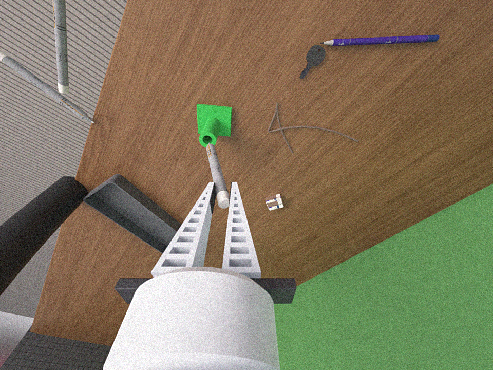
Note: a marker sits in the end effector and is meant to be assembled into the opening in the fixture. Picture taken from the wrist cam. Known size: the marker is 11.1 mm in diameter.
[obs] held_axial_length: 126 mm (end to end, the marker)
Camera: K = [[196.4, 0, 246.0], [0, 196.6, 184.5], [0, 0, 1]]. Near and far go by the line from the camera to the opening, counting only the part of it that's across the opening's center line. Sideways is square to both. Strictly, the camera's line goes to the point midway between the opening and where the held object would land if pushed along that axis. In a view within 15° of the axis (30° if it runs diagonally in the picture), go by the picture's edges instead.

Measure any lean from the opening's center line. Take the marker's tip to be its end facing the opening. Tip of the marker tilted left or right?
Left
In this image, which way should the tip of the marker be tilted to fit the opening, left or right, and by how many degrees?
Right, 13 degrees
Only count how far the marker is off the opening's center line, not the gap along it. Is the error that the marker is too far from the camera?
Yes
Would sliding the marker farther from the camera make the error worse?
Yes
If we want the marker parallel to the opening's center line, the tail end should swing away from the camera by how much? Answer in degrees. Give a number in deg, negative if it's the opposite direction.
+7
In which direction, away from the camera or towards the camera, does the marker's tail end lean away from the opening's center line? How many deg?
7 deg towards
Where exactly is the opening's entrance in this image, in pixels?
(207, 140)
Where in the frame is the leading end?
(209, 143)
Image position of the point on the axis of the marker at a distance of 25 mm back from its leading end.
(211, 151)
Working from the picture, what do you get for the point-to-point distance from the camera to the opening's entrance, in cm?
27.6 cm
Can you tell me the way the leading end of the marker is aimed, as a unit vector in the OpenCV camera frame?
[-0.25, -0.57, 0.78]
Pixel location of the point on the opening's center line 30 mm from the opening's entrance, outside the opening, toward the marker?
(203, 150)
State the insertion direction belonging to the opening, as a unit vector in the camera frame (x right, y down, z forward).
[0.00, -0.61, 0.80]
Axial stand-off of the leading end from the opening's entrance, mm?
Hard to tell from this far: probably 0 to 18 mm. A closer look would settle it.
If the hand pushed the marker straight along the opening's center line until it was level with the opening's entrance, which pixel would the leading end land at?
(209, 142)
